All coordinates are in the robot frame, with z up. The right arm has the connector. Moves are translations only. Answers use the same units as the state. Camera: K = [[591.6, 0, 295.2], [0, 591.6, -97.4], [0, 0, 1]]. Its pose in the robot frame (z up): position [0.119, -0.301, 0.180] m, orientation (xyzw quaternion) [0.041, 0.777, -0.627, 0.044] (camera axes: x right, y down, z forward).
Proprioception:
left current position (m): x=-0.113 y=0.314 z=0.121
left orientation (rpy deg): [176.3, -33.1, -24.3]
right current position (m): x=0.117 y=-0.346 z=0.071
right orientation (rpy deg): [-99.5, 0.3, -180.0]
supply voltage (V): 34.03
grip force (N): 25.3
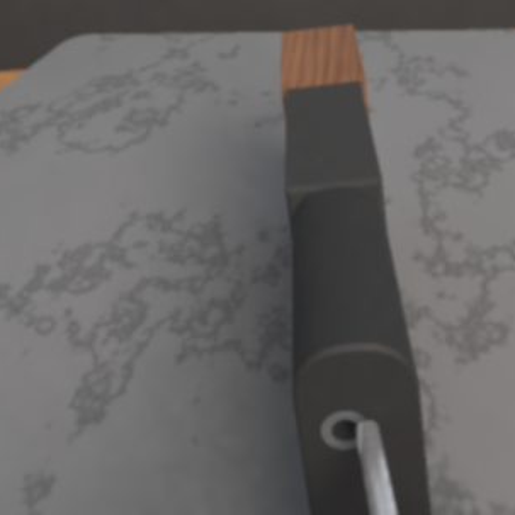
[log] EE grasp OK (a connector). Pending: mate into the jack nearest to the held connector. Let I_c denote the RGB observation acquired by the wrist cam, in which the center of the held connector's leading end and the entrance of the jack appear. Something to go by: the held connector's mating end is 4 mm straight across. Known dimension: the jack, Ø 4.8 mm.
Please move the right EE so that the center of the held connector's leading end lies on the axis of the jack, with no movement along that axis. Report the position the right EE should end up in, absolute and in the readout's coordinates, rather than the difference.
x=0.121 y=-0.346 z=0.070
